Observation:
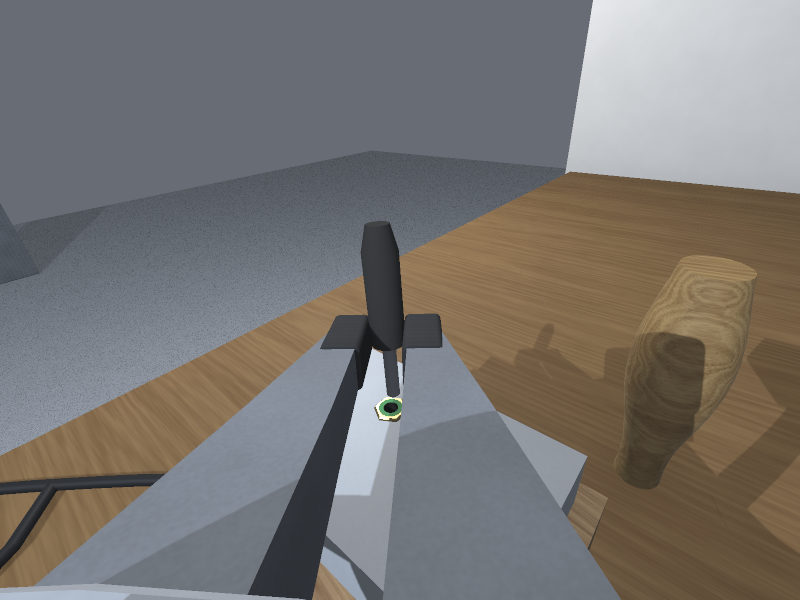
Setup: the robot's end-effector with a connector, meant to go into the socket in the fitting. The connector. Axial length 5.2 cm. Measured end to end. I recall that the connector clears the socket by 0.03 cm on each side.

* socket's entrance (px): [390, 407]
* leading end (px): [393, 394]
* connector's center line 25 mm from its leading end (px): [386, 320]
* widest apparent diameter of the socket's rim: 15 px
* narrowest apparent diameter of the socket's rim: 11 px
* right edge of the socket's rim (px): [398, 406]
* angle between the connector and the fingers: 88.0 deg
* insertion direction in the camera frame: [0.04, 0.87, 0.50]
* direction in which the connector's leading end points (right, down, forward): [0.07, 0.92, 0.39]
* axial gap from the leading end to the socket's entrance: 8 mm
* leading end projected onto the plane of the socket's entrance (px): [395, 414]
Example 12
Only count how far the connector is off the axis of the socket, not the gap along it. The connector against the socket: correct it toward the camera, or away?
away
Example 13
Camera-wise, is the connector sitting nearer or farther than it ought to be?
nearer
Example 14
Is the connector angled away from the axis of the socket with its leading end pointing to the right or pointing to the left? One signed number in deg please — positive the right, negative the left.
1.0
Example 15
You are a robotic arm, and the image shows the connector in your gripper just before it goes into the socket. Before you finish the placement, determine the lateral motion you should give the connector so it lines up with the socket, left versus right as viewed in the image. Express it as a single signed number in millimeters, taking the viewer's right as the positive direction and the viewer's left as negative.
-1 mm
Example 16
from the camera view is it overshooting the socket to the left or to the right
to the right
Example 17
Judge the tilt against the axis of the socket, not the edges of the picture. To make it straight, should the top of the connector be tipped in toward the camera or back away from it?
It should be tipped 6.7 degrees in toward the camera.
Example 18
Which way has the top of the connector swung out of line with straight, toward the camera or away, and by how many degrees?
Away from the camera, 6.7°
